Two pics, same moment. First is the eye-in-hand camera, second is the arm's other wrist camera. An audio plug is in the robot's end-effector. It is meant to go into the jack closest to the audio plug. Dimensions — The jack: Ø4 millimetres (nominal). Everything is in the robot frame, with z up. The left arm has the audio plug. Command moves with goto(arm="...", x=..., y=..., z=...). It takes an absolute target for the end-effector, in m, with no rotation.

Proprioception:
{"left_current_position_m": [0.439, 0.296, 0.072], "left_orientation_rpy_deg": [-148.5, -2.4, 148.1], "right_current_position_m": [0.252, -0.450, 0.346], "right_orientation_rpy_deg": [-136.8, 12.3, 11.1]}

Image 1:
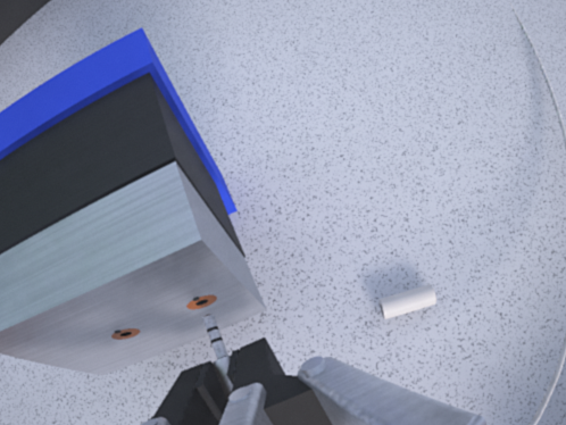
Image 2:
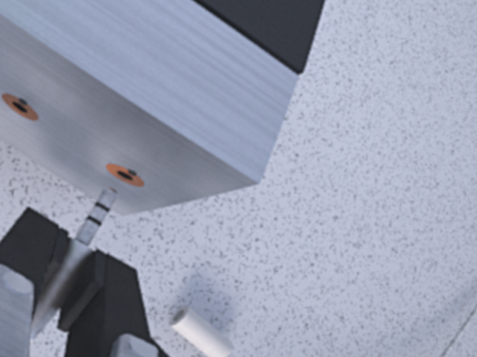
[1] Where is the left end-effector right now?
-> [0.439, 0.296, 0.072]
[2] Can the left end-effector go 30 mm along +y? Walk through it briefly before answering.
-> Now at [0.439, 0.296, 0.072]
Move by [0.000, 0.030, 0.000]
x: 0.439 + 0.000 = 0.439
y: 0.296 + 0.030 = 0.326
z: 0.072 + 0.000 = 0.072
Answer: goto(arm="left", x=0.439, y=0.326, z=0.072)
